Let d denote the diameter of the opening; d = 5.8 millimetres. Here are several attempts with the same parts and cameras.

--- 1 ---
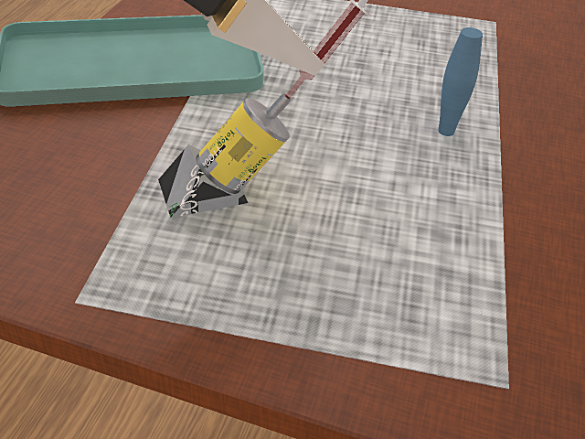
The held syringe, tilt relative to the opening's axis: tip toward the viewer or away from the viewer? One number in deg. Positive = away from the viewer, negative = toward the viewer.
-3

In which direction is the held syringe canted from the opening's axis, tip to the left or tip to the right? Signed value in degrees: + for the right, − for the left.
4

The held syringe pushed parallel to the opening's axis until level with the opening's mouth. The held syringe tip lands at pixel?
(287,97)

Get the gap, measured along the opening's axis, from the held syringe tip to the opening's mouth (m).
0.0003

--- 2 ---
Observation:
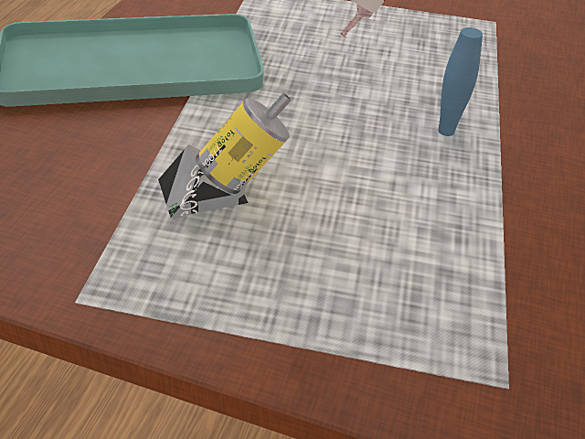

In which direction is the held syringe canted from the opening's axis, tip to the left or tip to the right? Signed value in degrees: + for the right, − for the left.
0

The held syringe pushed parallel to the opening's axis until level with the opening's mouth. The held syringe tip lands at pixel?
(287,96)

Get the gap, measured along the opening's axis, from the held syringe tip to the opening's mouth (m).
0.0630

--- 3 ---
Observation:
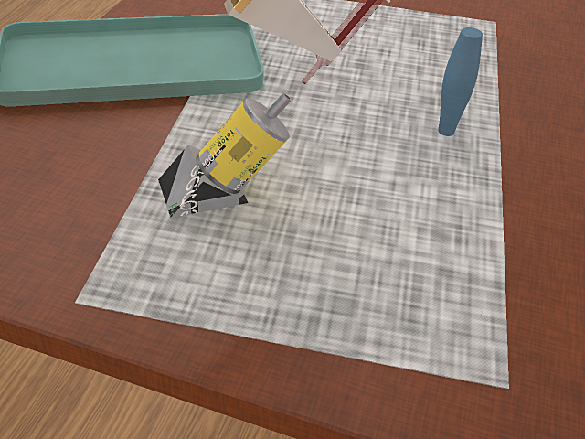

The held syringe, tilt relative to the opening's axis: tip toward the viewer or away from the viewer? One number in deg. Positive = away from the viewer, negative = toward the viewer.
0

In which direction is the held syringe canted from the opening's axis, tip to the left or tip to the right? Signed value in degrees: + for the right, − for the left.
2

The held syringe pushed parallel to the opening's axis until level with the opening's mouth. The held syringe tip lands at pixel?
(288,99)

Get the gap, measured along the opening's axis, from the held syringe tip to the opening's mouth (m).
0.0177

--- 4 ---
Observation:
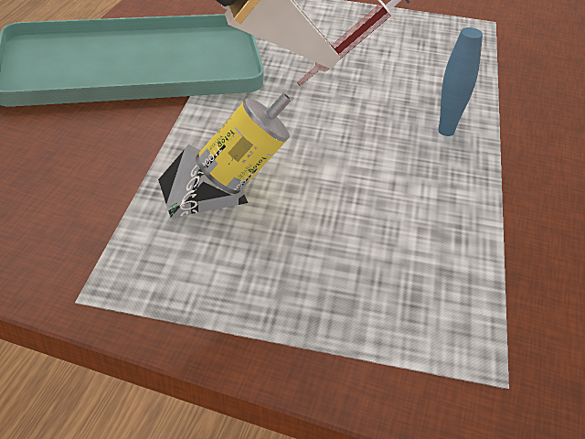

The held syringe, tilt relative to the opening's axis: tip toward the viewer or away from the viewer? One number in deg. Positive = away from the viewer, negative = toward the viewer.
-4

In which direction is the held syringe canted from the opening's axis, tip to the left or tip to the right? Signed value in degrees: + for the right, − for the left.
-7

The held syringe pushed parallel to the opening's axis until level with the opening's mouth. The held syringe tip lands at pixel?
(287,96)

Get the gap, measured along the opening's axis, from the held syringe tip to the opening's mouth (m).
0.0132

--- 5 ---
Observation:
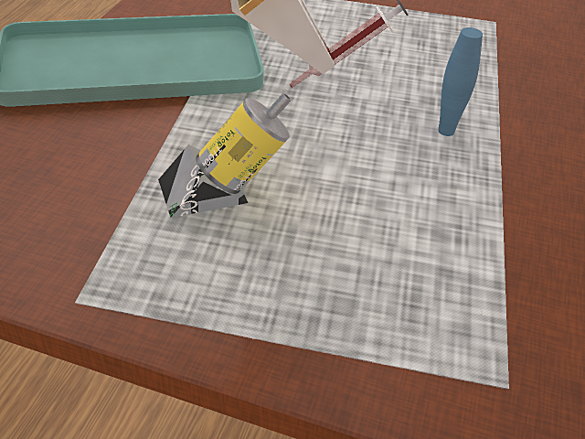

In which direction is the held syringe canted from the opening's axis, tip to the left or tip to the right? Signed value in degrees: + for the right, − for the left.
-13

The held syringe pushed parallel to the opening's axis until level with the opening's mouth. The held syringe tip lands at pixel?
(283,94)

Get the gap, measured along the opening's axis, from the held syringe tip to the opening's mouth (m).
0.0085

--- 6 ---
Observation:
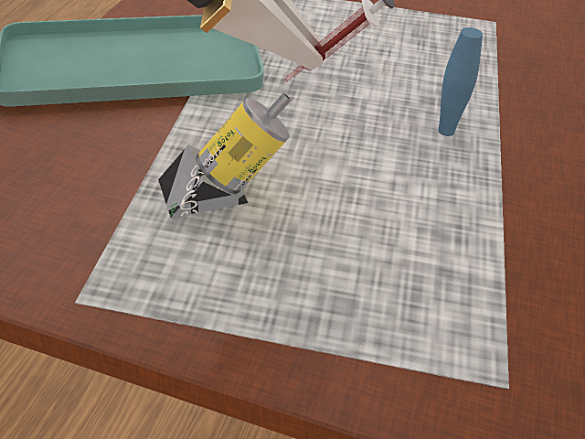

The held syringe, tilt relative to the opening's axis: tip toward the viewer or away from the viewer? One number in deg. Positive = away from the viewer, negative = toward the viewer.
17

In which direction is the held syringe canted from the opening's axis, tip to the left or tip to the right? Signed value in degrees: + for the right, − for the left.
-9

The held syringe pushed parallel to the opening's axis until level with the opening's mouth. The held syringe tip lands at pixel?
(277,89)

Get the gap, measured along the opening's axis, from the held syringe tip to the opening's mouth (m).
0.0095

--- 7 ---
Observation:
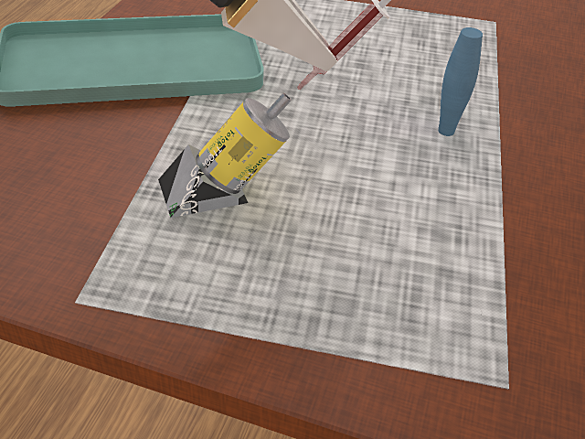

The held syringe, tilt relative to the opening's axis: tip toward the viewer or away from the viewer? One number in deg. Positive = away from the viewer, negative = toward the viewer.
5

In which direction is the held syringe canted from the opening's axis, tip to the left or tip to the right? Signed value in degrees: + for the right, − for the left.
-3

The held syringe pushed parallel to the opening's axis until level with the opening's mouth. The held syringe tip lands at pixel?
(289,98)

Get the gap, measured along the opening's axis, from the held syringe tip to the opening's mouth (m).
0.0110

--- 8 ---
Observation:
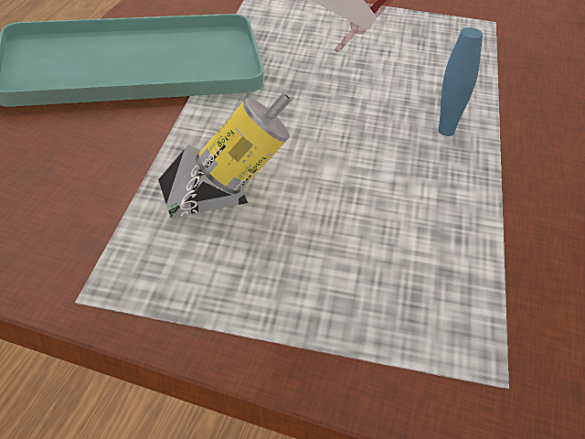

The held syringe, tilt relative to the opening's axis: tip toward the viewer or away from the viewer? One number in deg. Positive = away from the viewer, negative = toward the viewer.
0

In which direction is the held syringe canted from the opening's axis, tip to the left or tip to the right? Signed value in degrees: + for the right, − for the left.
0

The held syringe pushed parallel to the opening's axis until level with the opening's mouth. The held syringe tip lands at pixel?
(292,99)

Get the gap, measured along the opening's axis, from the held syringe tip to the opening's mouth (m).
0.0505
